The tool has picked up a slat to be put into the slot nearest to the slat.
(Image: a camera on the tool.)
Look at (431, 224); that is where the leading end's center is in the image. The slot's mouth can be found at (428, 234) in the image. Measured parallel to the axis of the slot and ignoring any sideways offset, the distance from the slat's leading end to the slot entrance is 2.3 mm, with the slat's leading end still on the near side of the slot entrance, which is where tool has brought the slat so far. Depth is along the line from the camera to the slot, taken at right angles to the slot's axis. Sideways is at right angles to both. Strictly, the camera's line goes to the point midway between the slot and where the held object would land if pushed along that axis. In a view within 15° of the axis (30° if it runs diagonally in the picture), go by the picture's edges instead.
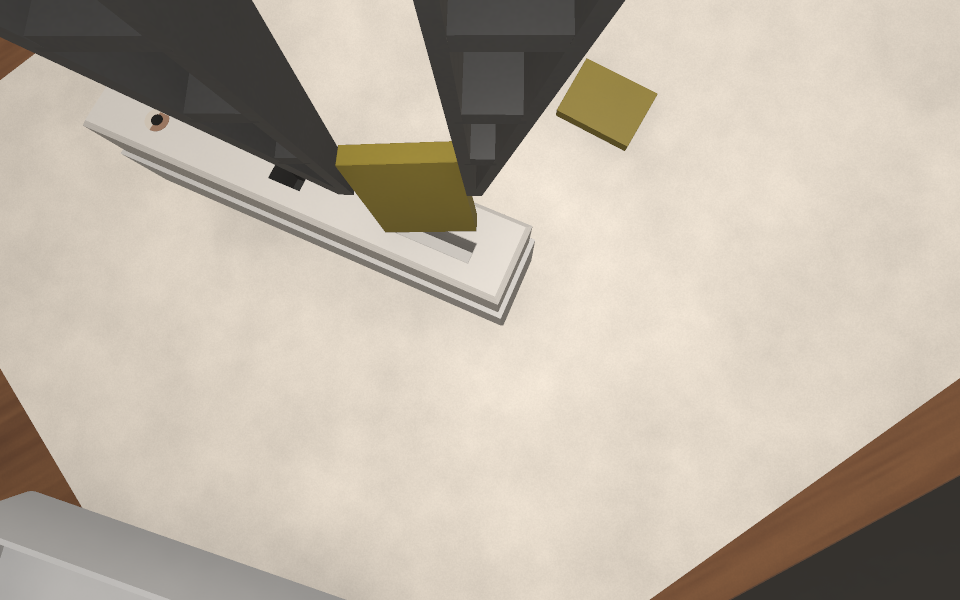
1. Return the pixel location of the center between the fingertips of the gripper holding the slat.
(410, 186)
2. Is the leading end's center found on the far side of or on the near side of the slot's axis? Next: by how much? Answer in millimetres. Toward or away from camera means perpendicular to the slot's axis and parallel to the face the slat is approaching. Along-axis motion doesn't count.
2.1 mm to the far side
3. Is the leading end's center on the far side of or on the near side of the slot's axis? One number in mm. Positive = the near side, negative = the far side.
-2.1
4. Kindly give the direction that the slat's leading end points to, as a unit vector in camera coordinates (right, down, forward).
[0.09, 0.28, 0.95]
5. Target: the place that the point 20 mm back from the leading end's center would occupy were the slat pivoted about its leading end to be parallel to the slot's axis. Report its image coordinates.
(420, 200)
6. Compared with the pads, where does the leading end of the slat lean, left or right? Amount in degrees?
4° right
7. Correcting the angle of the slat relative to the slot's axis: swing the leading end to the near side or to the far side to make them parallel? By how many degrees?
8° to the far side
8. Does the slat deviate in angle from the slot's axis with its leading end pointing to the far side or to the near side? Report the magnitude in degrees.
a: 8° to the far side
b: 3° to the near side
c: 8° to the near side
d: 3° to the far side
c
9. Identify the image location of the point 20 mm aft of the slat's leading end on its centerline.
(415, 192)
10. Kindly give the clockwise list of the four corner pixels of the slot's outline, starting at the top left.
(391, 207), (476, 243), (467, 262), (381, 226)
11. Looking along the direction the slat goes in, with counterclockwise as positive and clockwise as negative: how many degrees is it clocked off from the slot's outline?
23°
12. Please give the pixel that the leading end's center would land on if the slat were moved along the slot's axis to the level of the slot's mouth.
(432, 226)
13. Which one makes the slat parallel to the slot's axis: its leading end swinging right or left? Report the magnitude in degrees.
0°
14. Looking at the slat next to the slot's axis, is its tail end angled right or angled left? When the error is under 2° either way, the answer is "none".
none
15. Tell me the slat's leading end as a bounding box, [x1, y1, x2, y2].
[385, 215, 477, 232]
